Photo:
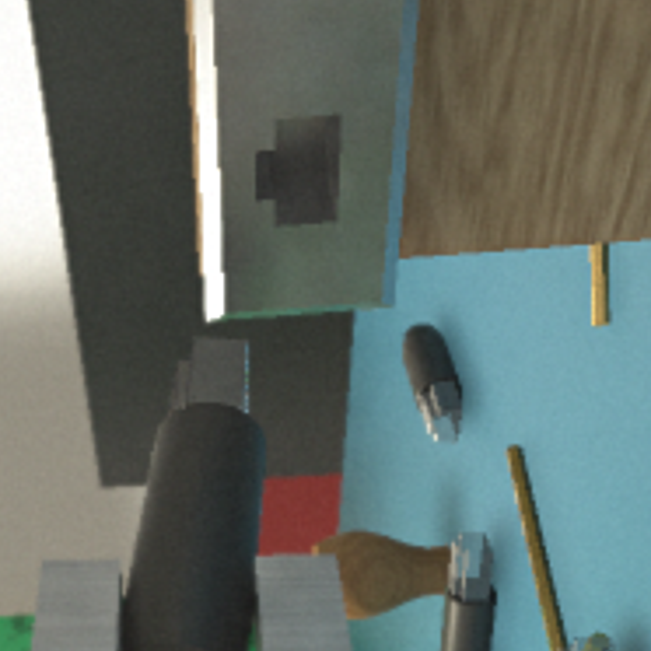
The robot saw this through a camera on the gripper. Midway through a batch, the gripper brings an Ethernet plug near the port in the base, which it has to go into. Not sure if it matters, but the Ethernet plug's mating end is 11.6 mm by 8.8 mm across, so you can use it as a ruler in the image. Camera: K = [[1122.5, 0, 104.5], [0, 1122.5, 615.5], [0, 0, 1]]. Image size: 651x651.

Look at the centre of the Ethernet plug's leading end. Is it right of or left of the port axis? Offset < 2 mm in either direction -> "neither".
left
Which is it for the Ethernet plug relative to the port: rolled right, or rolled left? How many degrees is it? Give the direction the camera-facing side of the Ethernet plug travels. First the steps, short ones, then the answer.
Across its leading end, its midline runs from (186, 375) to (256, 377)
Matched to the port, that would run from (186, 376) to (256, 376)
So it's rolled about 2° right
Answer: 2° right
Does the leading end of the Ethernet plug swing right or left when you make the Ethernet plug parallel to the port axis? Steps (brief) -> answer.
Leading end at (221, 376)
30 mm back along its center line: (199, 535)
If it were straight, that would be at (230, 524)
The difference has a component of 33.5 px left
At about 9.21 px/mm, that's 33.5 / 9.21 = 3.6 mm
Its back end leans asin(3.6 / 30) = 7° that way, so its leading end points right
Answer: left
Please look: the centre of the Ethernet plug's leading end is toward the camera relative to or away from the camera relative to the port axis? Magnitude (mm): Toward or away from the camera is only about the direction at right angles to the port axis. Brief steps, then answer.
Leading end at (221, 376), port at (307, 172)
Gap along the axis ≈ 1.9 mm
Pushed straight in, it lands at (220, 368)
Its miss has a component of 177.8 px away from the camera
Scale that way ≈ 7.64 px/mm
Offset = 177.8 / 7.64 = 23.3 mm
Answer: 23.3 mm away
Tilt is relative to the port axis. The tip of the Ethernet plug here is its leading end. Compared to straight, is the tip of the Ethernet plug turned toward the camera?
Yes
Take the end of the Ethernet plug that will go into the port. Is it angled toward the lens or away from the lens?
Toward the lens
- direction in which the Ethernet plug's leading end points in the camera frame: [0.15, -0.72, 0.67]
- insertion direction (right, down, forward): [0.04, -0.69, 0.73]
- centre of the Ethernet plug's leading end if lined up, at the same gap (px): (308, 179)
